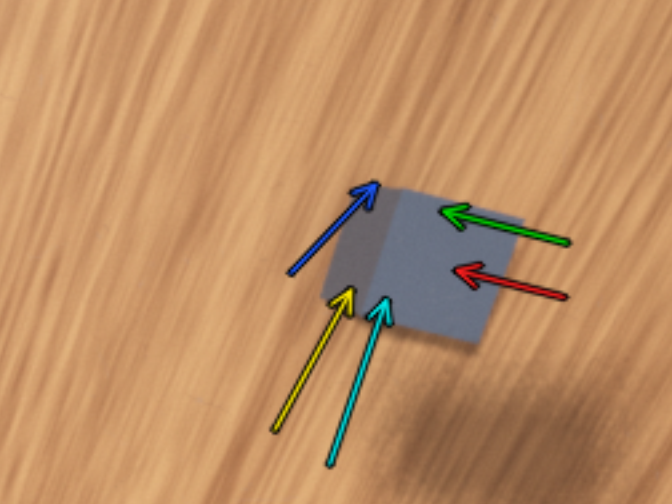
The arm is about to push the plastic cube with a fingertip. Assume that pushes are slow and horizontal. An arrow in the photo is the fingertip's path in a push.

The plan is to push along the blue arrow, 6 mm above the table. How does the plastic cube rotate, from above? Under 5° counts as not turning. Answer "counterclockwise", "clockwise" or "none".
clockwise
